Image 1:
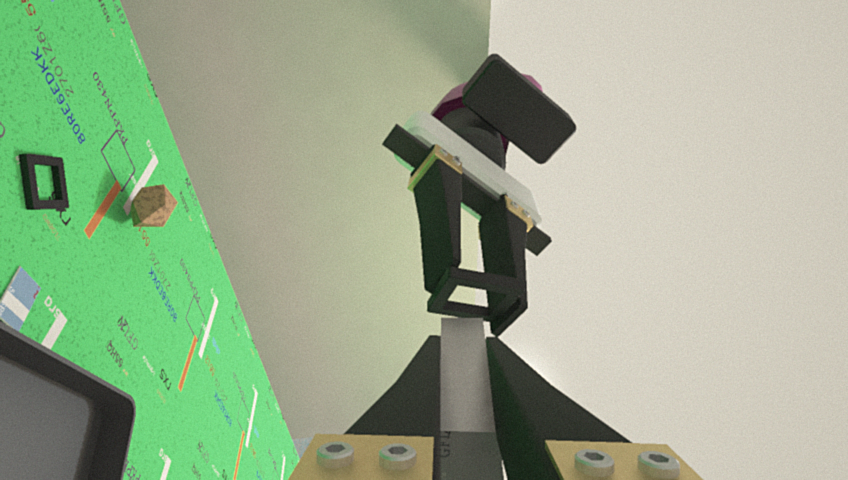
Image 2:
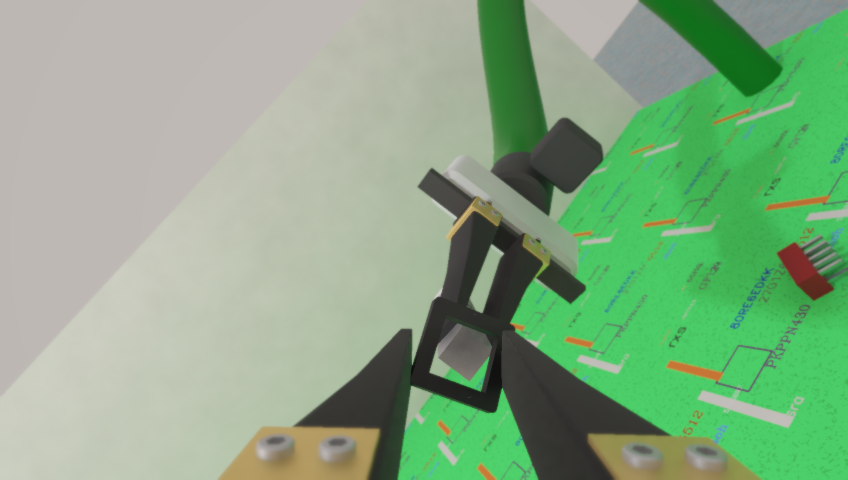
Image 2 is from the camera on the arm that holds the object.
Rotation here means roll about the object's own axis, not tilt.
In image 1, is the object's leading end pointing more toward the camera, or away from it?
Toward
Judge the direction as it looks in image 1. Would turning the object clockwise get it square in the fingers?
Yes
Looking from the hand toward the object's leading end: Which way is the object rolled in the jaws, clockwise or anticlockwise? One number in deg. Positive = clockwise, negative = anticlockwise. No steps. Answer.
16.1
